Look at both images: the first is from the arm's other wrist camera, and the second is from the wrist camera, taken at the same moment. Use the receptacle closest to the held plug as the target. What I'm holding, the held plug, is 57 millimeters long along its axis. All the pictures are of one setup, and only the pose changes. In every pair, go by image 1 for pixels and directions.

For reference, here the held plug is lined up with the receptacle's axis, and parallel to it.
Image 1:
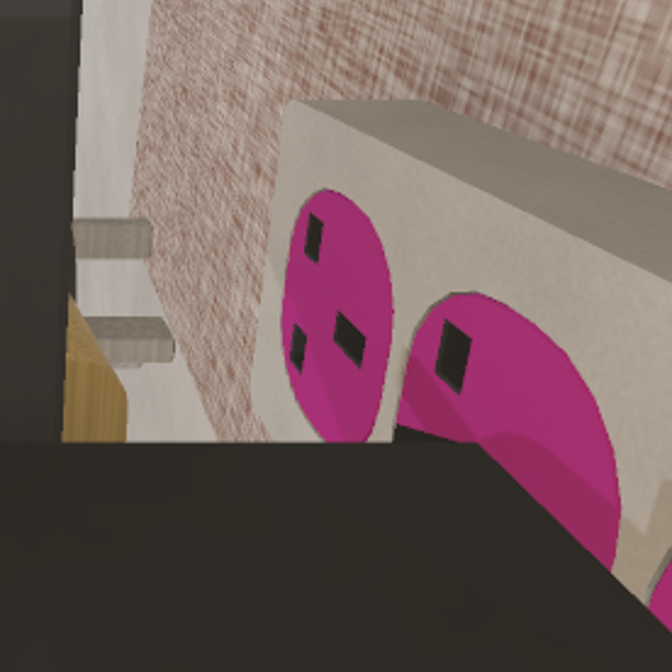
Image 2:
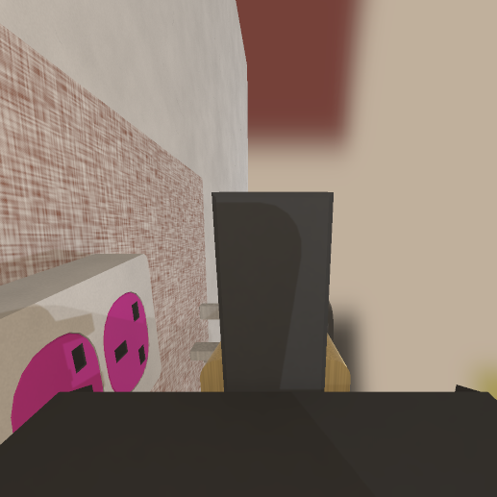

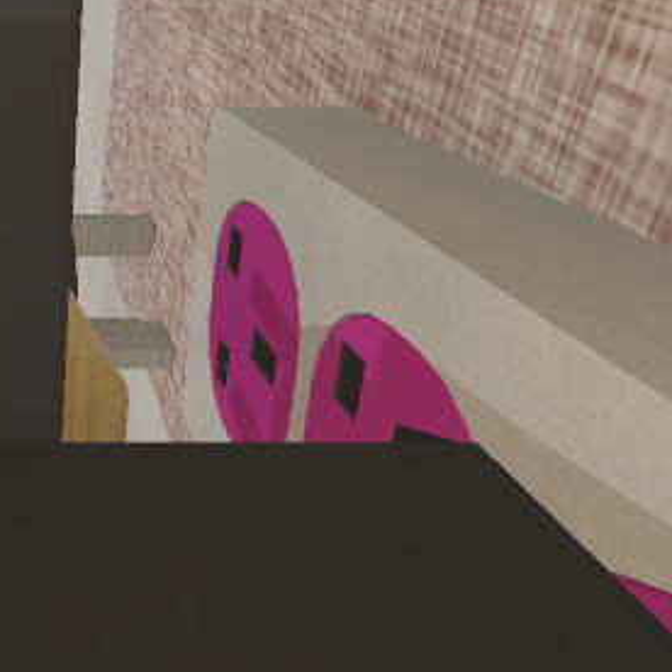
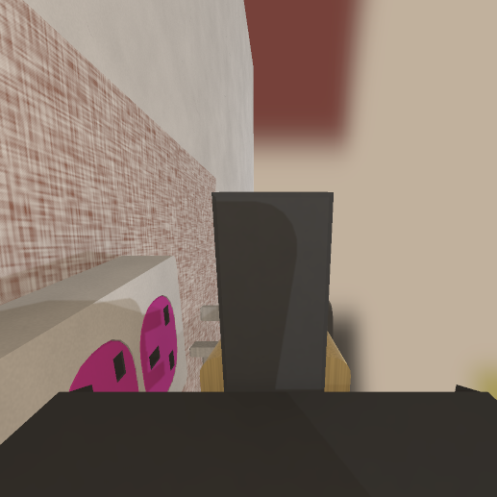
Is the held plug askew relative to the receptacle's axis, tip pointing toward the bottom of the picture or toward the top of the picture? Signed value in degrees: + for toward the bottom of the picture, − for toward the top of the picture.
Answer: 0

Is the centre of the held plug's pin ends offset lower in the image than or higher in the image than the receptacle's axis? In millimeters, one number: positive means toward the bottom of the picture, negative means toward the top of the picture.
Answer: -2.7

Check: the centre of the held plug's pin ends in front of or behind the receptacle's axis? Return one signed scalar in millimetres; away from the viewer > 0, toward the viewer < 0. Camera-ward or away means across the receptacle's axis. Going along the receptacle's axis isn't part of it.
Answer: 4.8
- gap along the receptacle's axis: 13.4 mm

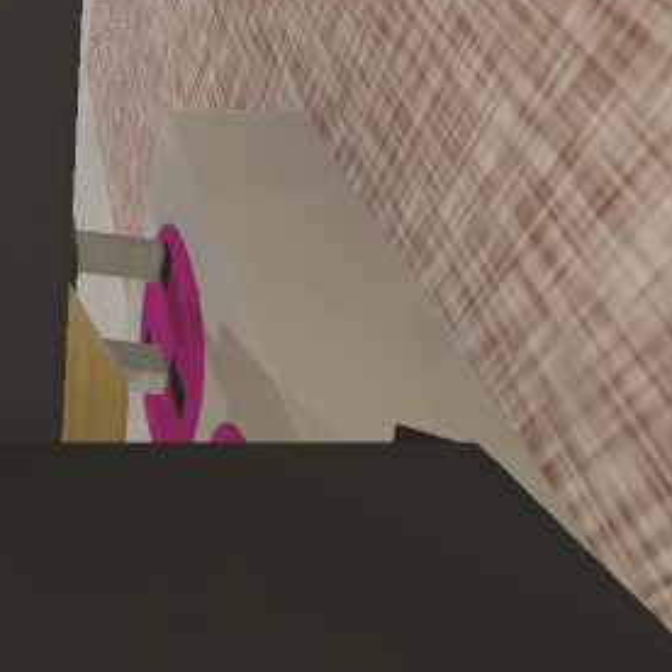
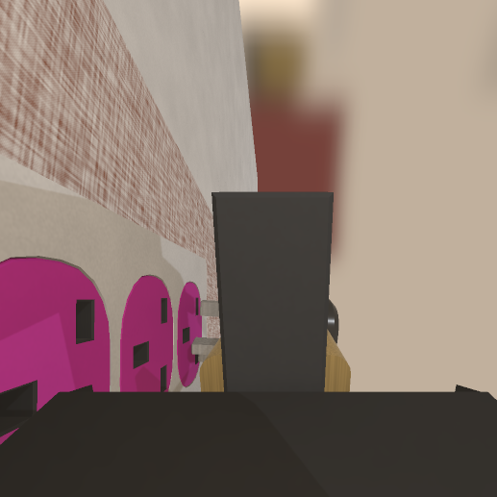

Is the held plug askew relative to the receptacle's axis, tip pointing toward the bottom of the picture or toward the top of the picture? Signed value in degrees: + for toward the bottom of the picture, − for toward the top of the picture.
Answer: 6

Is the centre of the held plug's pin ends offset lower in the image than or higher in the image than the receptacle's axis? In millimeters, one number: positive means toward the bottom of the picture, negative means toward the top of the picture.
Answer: -1.3

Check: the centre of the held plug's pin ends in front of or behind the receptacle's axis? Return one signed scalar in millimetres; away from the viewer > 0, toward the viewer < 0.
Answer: -2.0
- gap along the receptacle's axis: 2.1 mm
